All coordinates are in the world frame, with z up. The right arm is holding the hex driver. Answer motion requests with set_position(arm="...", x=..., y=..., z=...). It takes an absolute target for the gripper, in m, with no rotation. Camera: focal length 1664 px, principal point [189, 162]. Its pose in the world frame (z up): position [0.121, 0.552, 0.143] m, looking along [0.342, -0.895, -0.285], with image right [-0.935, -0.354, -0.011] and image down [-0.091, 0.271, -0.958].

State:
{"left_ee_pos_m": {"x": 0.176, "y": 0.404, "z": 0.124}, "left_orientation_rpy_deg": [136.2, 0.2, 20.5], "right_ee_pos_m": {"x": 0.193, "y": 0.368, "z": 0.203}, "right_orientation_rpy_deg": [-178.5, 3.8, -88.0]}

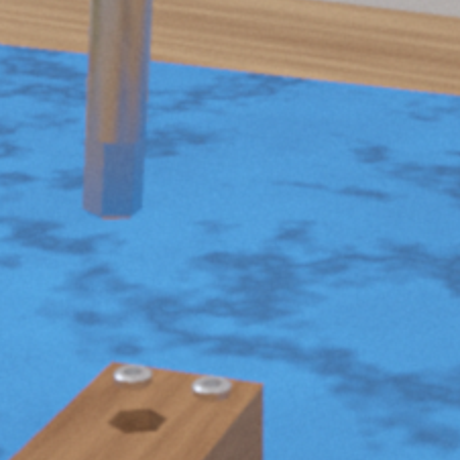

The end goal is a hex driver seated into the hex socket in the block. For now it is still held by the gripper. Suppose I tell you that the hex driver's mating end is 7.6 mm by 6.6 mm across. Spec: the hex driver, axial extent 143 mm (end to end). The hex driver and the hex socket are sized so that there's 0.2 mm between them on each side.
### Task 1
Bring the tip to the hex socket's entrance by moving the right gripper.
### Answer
set_position(arm="right", x=0.190, y=0.369, z=0.175)
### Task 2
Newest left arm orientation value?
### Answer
[136.2, 0.2, 20.5]
